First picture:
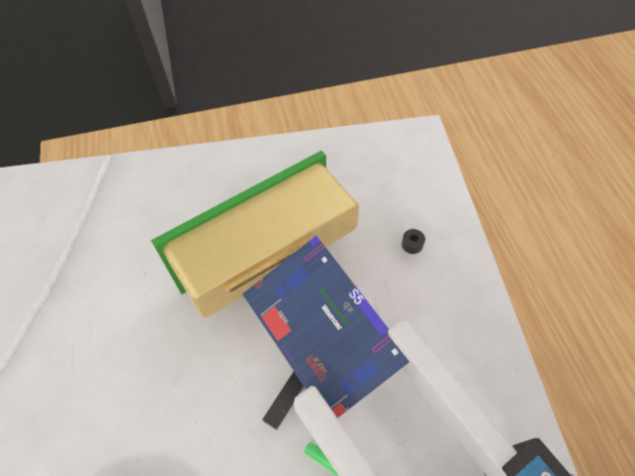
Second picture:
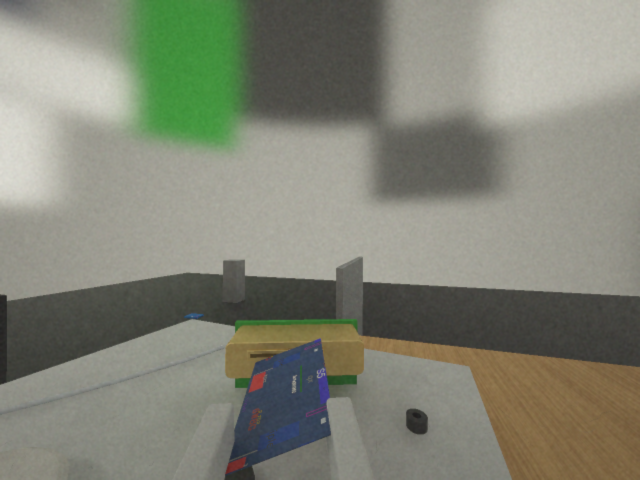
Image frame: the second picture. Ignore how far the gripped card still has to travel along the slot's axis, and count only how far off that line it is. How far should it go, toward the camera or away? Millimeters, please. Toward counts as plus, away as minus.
-6 mm
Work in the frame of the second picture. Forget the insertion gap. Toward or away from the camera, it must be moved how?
Away from the camera
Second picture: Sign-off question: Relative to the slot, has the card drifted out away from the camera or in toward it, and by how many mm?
In toward the camera, 6 mm
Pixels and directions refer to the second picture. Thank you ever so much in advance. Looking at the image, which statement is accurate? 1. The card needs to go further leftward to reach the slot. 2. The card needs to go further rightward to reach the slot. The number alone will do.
1
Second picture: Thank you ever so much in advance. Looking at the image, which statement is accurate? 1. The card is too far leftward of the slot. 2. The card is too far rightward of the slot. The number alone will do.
2
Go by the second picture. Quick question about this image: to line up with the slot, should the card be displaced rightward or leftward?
It should be displaced leftward.
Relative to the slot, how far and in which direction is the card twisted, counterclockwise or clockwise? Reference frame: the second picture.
It's twisted 20° counterclockwise.
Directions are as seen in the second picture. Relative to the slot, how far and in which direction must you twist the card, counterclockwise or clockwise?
Twist it 20° clockwise.
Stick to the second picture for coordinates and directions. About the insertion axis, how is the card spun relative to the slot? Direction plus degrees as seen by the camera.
CCW 20°
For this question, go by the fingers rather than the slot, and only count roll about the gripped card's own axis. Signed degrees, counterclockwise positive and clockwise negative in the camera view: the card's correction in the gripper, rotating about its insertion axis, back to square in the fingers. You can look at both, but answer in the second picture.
-20°
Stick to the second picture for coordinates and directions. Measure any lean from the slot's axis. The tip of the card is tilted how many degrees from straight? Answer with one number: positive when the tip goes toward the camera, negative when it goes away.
+5°
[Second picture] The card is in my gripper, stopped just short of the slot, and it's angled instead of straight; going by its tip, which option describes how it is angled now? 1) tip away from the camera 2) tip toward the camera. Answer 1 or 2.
2
